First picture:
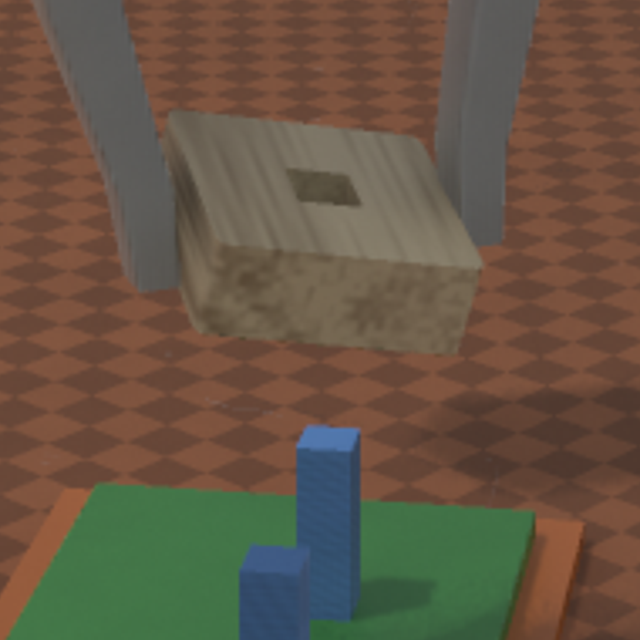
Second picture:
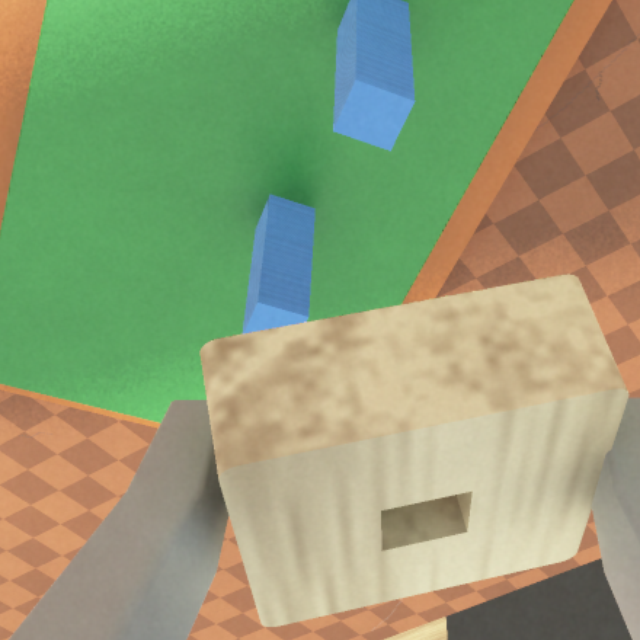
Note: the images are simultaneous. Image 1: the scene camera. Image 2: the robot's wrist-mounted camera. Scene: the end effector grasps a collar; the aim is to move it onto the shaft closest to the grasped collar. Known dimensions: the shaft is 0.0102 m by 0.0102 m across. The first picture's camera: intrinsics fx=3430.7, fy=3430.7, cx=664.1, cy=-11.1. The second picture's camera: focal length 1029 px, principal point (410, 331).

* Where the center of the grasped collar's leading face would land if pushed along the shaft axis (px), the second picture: (388, 165)

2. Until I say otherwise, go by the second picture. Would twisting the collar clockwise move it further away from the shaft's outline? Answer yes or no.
No

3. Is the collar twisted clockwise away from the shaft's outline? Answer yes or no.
No
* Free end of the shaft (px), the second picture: (373, 116)
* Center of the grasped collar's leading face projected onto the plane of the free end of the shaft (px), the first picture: (300, 582)
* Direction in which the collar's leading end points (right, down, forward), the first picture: [-0.28, 0.89, 0.37]
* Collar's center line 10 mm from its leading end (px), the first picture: (314, 222)
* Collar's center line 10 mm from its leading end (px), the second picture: (413, 475)

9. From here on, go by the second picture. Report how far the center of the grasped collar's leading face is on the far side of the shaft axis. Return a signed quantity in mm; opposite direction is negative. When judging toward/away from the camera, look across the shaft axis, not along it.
9.5

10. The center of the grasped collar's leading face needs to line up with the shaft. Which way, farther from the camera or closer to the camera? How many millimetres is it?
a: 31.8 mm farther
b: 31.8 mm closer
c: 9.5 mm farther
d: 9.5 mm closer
d
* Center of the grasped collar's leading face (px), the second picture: (395, 409)
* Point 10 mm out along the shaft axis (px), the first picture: (274, 505)
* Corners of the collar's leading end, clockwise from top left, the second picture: (196, 340), (581, 269), (539, 458), (245, 521)
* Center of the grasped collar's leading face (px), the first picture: (299, 274)

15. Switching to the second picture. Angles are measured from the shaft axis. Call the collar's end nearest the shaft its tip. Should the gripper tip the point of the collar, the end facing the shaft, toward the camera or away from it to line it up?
Away from it
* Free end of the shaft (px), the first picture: (274, 559)
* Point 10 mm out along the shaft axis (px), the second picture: (373, 150)

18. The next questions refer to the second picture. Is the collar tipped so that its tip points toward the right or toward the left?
Its tip points toward the left.

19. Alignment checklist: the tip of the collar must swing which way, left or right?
right

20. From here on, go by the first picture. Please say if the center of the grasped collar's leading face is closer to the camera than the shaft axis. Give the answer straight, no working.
Yes

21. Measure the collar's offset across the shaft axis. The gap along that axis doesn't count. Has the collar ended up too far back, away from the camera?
No
